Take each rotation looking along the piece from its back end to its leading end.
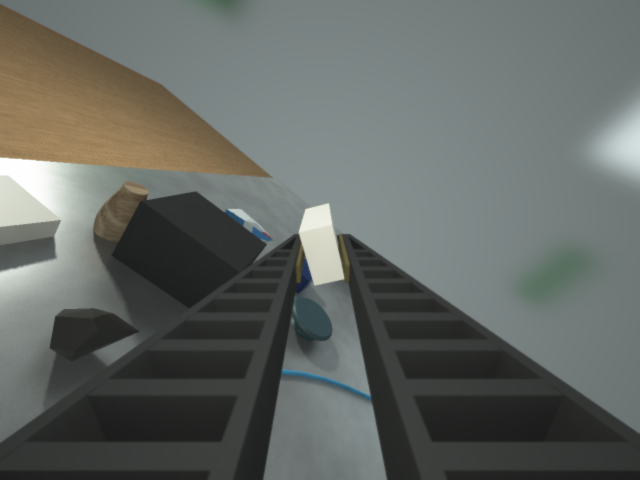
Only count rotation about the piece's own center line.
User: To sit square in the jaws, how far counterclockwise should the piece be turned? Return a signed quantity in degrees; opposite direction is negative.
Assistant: -14

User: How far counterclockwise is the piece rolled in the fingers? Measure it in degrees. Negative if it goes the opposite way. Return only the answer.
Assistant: 14

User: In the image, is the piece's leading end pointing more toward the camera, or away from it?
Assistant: Away
